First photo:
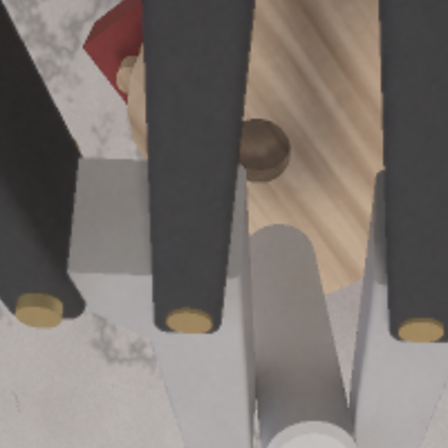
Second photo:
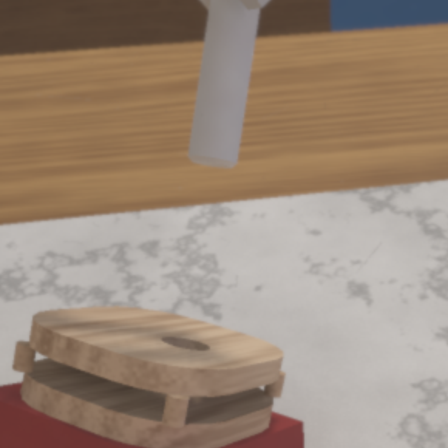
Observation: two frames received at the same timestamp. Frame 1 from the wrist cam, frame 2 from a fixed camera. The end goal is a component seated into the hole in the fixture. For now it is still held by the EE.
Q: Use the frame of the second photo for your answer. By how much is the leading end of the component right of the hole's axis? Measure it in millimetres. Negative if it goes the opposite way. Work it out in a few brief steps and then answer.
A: Leading end at (211, 164), hole at (185, 343)
Gap along the axis ≈ 44.5 mm
Pushed straight in, it lands at (178, 338)
Its miss has a component of 8.1 px left
Scale that way ≈ 3.97 px/mm
Offset = 8.1 / 3.97 = 2.0 mm
Answer: -2.0
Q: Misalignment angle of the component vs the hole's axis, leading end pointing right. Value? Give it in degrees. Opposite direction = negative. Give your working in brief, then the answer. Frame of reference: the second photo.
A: Leading end at (211, 164)
30 mm back along its center line: (229, 41)
If it were straight, that would be at (235, 39)
The difference has a component of 5.4 px left
At about 4.15 px/mm, that's 5.4 / 4.15 = 1.3 mm
Its rear end leans asin(1.3 / 30) = 2° that way, so its leading end points right
Answer: 2
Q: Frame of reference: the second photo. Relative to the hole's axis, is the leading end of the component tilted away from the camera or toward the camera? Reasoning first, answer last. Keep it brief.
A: If it were straight, the component would be seen about 90° from end-on
It's seen about 95° from end-on
Its rear end leans 95 - 90 = 5° away from the camera, so its leading end points toward the camera
Answer: Toward
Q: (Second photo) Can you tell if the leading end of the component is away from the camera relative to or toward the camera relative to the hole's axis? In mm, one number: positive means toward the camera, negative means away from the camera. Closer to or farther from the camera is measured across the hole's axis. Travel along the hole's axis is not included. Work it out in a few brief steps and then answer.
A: The second photo: leading end at (211, 164), hole at (185, 343)
The first photo: leading end at (277, 256), hole at (258, 151)
Let g be the gap along the axis, d the offset away from the second photo's camera, and s the offset to the right in the second photo
s ≈ -2.1 mm
In the second photo it looks 44.5 mm out along the axis: 0.98 g + 0.2 d = 44.5
In the first photo it looks 5.1 mm across the axis (right is positive): 0.96 d - 0.29 s = 5.1
Solving: g = 44.5 mm, d = 4.7 mm
Answer: -4.7
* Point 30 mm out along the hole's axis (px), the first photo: (250, 217)
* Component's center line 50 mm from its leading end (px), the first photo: (305, 425)
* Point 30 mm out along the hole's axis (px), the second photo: (208, 225)
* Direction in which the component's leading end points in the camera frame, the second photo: [-0.15, 0.98, 0.09]
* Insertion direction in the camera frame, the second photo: [-0.20, 0.96, 0.18]
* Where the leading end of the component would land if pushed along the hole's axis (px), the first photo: (285, 152)
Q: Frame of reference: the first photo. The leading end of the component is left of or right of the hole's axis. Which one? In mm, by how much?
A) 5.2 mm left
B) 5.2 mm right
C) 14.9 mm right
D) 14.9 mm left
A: B
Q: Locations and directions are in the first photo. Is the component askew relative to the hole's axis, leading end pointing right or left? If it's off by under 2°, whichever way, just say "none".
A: Left
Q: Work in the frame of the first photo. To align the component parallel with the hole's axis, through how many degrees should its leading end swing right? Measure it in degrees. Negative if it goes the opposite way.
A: 6
